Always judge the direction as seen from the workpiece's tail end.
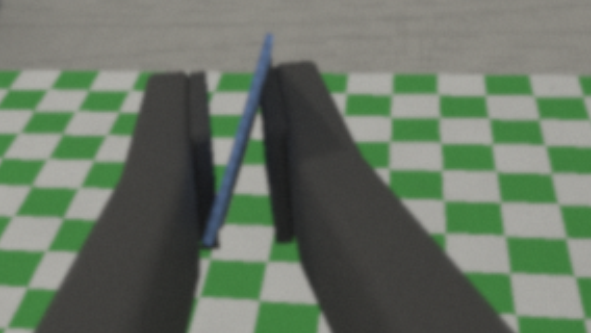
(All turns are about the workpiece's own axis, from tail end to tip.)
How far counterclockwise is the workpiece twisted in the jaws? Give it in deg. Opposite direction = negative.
-23
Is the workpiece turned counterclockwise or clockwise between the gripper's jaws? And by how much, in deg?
clockwise, 23 degrees
